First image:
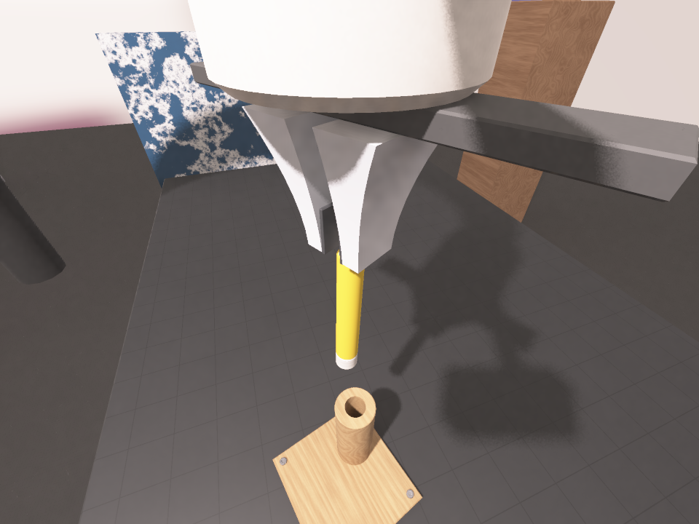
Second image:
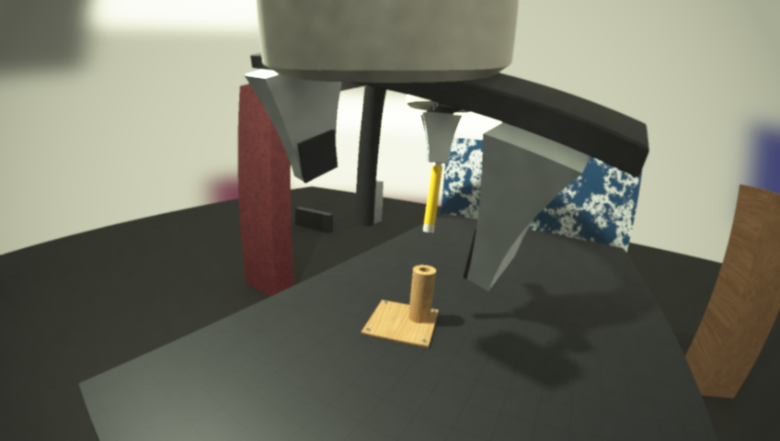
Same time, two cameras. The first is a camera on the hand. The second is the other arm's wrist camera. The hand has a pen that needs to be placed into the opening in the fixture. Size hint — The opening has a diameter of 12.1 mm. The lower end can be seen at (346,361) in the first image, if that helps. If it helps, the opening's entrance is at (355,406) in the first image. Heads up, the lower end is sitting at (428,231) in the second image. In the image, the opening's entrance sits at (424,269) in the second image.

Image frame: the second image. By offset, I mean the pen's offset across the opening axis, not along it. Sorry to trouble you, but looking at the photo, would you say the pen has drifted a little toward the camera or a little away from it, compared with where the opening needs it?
away

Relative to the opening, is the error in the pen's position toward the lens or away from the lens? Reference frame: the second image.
Away from the lens

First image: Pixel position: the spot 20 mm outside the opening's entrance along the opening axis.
(355,389)

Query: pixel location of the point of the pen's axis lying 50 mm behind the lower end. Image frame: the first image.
(349,287)

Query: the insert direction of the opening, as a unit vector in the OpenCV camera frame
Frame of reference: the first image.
[0.00, 0.77, 0.64]

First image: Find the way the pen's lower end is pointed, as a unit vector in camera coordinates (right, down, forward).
[-0.03, 0.79, 0.61]

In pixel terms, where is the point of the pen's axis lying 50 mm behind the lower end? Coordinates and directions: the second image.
(435,182)

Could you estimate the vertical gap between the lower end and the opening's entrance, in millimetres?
38 mm

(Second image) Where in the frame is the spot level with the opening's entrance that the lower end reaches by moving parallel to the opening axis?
(424,266)

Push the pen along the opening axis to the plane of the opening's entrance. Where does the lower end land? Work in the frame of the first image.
(346,397)
